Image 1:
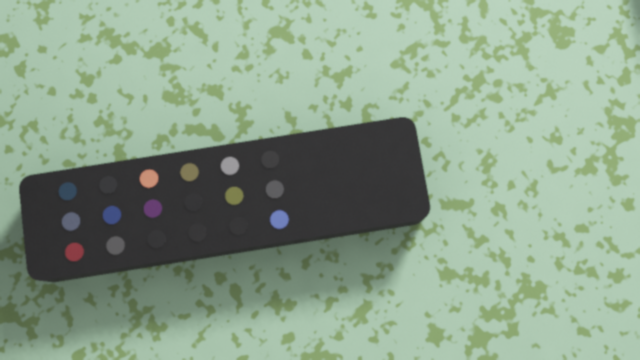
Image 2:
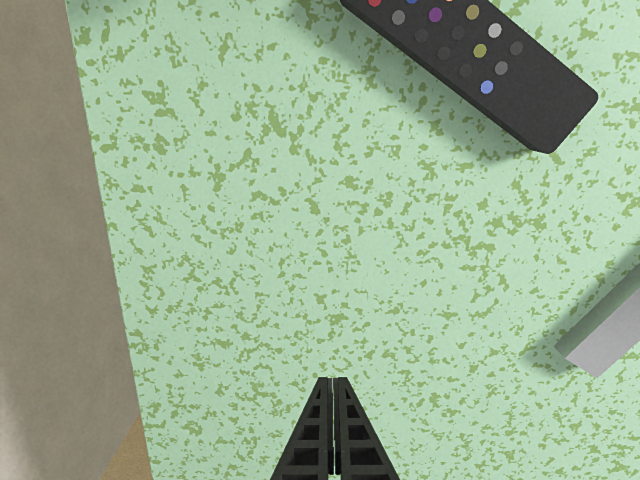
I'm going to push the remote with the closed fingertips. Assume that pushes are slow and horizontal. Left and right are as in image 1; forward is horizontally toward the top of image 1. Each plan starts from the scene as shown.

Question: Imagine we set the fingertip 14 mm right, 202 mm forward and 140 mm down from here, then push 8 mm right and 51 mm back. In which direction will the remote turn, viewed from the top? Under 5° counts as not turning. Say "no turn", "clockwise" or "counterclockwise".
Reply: clockwise

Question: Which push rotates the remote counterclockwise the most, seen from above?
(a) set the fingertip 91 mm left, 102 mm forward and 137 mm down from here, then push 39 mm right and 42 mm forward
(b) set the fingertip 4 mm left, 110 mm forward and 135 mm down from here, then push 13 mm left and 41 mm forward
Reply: (b)

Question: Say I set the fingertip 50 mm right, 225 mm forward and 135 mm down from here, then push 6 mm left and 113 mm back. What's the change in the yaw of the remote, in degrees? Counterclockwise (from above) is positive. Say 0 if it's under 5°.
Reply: -36

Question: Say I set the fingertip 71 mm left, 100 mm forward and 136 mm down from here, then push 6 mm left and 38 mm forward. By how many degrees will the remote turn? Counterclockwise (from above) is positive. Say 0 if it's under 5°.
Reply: -17
